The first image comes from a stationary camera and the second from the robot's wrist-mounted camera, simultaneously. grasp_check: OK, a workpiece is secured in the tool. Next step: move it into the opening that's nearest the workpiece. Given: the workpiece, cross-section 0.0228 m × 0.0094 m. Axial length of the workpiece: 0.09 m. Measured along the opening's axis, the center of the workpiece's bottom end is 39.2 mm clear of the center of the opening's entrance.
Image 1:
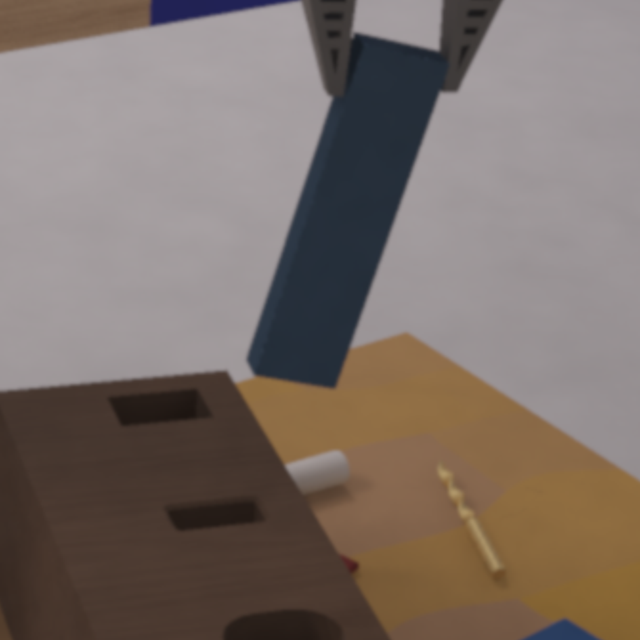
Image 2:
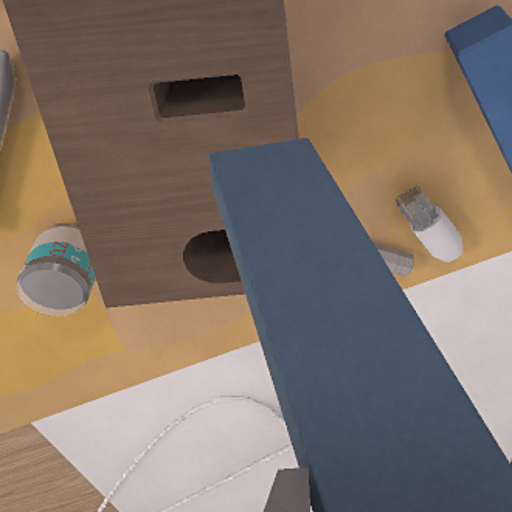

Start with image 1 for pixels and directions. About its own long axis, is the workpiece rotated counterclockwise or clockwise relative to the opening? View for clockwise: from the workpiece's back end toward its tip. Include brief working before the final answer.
Across its tip, its midline runs from (249, 367) to (331, 381)
Matched to the opening, that would run from (250, 368) to (330, 379)
So it's rolled about 4° clockwise
=> clockwise

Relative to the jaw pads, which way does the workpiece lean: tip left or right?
left

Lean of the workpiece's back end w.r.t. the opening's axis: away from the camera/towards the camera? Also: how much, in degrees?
away, 5 degrees

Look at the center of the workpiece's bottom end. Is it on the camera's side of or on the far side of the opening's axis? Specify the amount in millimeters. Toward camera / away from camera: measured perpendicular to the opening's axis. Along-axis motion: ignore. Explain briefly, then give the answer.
Image 1: tip at (290, 374), opening at (216, 512)
Image 2: tip at (260, 163), opening at (199, 98)
Let g be the gap along the axis, d the offset away from image 1's camera, and s the offset to the right in image 1
s ≈ 16.4 mm
In image 1 it looks 36.8 mm out along the axis: 0.85 g + 0.53 d - 0.01 s = 36.8
In image 2 it looks 11.3 mm out along the axis: 0.45 g - 0.89 d - 0.01 s = 11.3
Solving: g = 39.2 mm, d = 6.9 mm
=> far side, 6.9 mm
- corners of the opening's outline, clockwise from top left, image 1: (166, 506), (254, 497), (267, 518), (177, 528)
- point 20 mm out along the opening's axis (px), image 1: (221, 447)
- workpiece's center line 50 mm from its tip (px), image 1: (350, 198)
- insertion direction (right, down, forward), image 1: [-0.06, 0.86, 0.50]
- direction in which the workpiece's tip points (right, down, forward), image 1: [-0.28, 0.86, 0.42]
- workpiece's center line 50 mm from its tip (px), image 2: (330, 315)
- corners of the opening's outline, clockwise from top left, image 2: (151, 85), (240, 75), (245, 111), (159, 120)
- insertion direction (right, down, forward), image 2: [-0.04, -0.50, 0.86]
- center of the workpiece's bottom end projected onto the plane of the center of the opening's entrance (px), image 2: (262, 88)
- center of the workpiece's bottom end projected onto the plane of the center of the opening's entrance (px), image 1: (279, 503)

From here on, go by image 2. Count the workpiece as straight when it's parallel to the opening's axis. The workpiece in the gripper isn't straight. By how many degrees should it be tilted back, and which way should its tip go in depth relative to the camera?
3°, tip toward the camera
